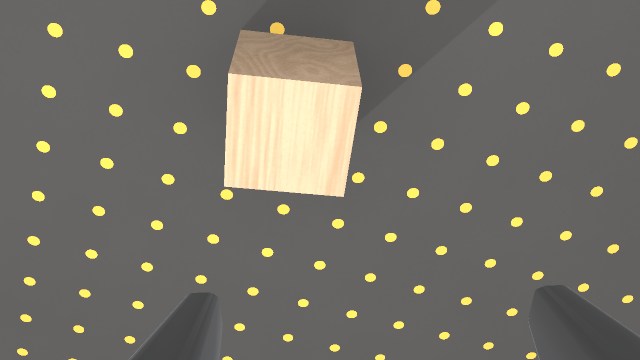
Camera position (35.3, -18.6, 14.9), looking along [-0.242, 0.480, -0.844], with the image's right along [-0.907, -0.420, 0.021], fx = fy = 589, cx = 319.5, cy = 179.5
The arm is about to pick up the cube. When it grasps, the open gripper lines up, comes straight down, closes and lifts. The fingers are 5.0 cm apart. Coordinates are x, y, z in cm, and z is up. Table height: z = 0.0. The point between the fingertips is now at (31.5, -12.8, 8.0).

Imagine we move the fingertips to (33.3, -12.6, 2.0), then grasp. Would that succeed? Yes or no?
Yes

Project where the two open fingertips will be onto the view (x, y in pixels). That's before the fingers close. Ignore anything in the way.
(175, 117) and (382, 114)
